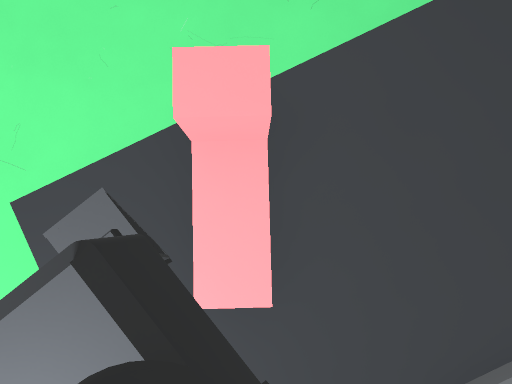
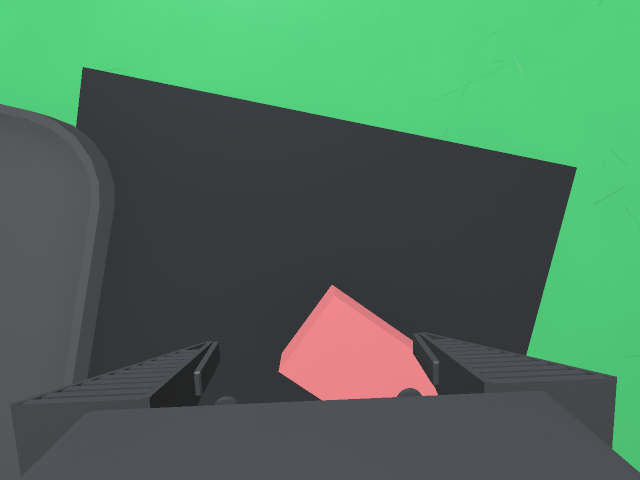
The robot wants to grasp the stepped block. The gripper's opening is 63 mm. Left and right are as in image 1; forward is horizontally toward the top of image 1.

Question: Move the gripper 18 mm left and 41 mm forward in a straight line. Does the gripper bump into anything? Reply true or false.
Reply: false
